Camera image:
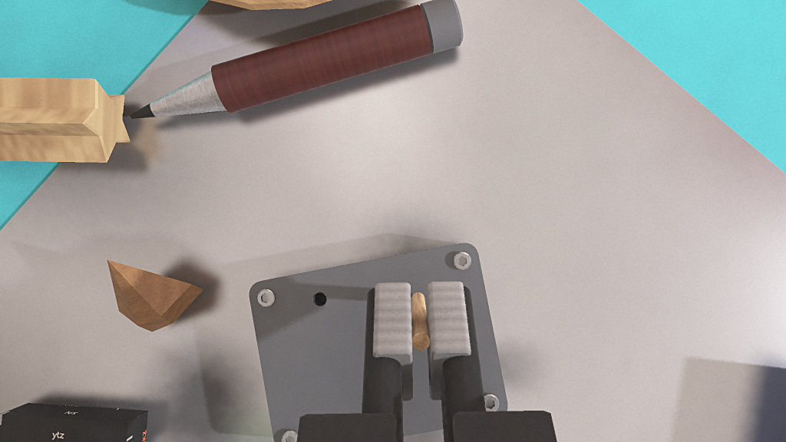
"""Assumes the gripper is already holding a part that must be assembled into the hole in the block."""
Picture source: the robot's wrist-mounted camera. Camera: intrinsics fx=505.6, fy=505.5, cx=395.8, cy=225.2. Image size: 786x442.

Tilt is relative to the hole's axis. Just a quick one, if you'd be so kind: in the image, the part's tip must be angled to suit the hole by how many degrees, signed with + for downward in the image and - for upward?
+6°
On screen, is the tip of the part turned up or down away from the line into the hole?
up
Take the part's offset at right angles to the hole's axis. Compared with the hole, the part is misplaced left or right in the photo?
Right
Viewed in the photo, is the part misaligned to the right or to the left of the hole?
Right
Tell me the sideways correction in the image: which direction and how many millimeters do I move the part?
Left, 30.7 mm
